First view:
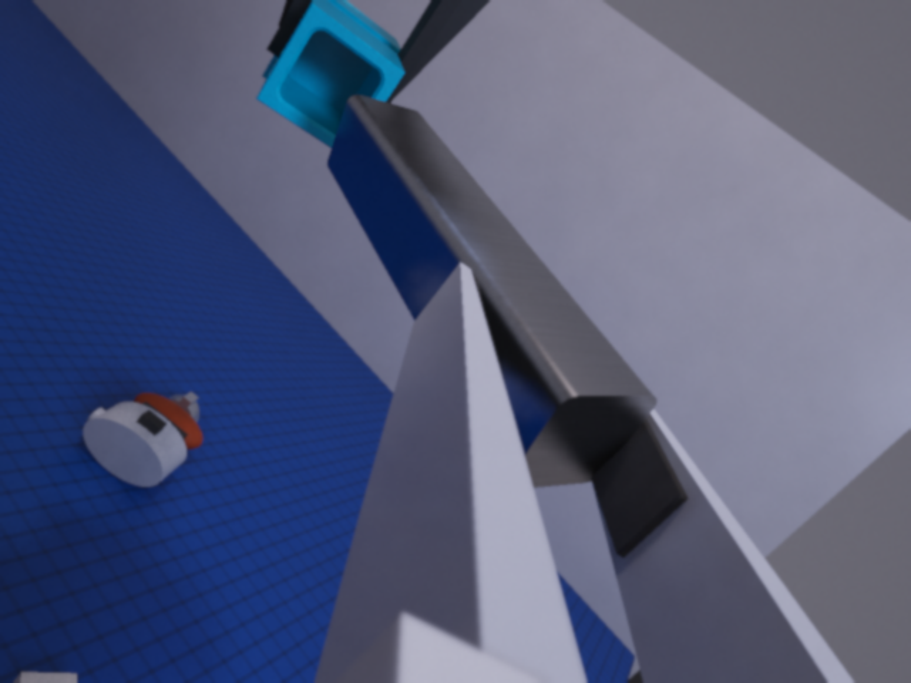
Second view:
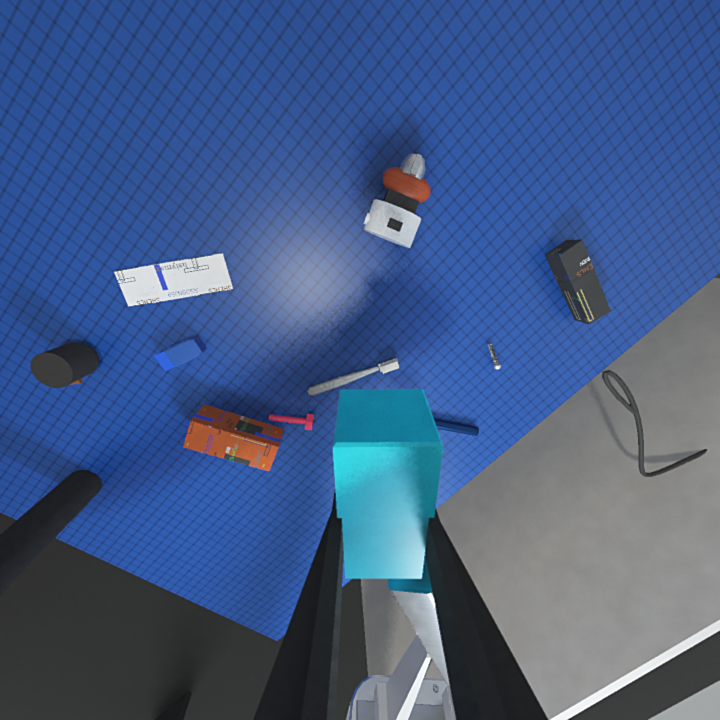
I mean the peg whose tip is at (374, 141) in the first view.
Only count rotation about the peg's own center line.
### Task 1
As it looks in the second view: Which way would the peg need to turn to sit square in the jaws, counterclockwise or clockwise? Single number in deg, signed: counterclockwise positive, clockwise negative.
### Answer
14.9
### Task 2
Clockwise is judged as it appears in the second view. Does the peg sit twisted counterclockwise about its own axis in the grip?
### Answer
No
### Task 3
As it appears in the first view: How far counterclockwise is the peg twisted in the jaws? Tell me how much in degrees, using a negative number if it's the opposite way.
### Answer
14.9
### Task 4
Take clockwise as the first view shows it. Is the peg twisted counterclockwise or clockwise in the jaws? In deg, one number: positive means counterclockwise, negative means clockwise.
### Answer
14.9
